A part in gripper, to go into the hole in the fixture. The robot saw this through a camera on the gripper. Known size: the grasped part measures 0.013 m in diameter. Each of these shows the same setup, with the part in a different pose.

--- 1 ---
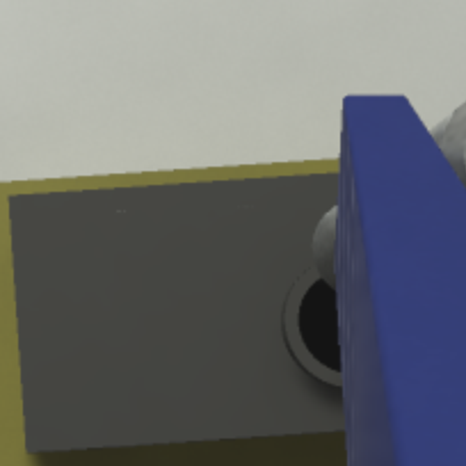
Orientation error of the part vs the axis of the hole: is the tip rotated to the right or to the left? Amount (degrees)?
Right, 1°
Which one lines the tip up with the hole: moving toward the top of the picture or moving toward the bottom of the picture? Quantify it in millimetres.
Down, 8.5 mm
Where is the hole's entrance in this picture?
(349, 321)

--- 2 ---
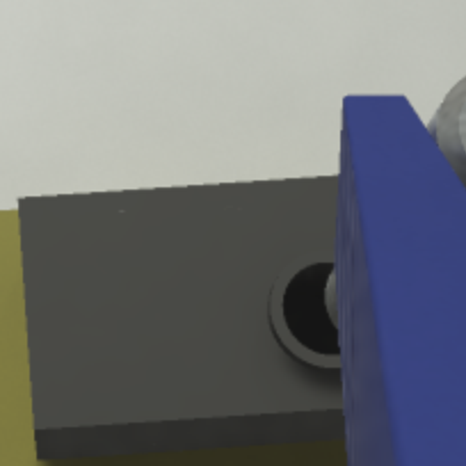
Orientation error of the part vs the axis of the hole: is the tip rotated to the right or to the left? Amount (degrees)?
Right, 1°
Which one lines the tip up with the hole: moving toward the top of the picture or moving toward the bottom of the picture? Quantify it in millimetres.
Up, 4.7 mm
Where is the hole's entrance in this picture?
(329, 308)

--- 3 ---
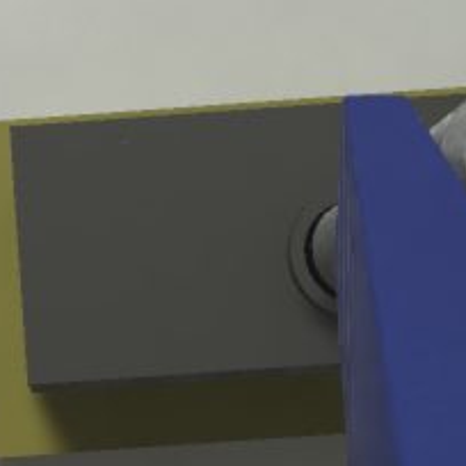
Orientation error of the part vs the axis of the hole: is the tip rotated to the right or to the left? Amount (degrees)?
0°
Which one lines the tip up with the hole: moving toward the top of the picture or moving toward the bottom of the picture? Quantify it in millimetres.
Up, 0.2 mm
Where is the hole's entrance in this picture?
(356, 251)

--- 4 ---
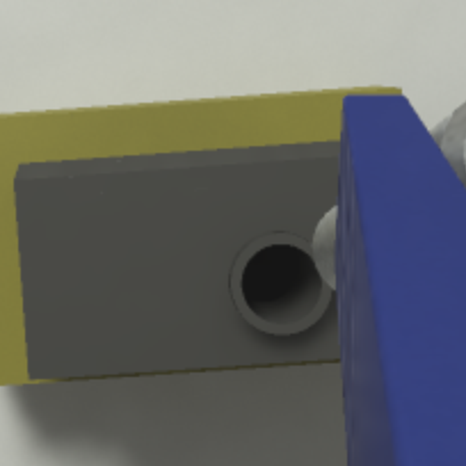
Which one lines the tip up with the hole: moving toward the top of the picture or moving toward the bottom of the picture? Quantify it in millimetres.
Down, 13.7 mm
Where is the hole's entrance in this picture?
(281, 284)

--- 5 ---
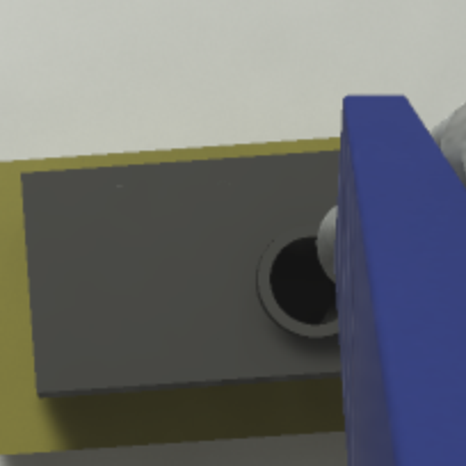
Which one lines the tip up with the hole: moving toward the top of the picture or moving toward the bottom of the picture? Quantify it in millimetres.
Down, 0.4 mm
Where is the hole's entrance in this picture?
(313, 280)

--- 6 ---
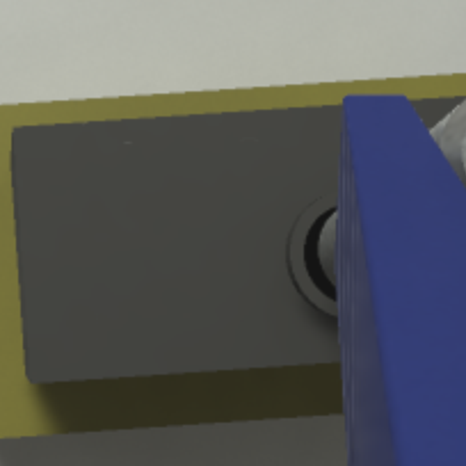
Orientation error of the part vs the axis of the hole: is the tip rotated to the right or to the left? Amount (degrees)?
Right, 3°
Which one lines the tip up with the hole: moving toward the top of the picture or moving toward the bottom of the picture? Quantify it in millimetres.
0.0 mm
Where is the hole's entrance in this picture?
(354, 254)

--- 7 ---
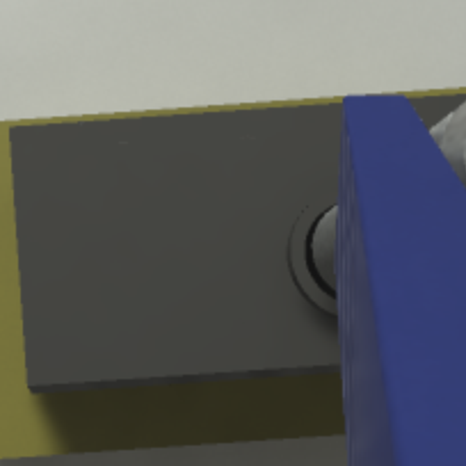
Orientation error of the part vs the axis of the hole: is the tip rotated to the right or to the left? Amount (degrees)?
0°
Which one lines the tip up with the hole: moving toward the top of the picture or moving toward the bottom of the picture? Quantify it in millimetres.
0.0 mm
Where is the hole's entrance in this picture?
(356, 252)

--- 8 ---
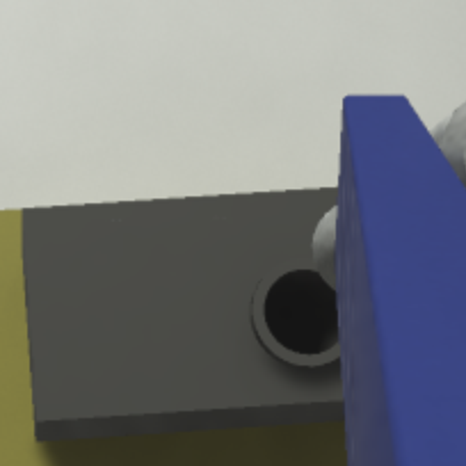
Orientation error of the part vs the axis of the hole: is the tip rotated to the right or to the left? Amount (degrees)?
Right, 1°
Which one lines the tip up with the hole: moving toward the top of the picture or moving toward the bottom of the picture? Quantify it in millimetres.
0.0 mm
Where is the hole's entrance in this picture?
(306, 311)
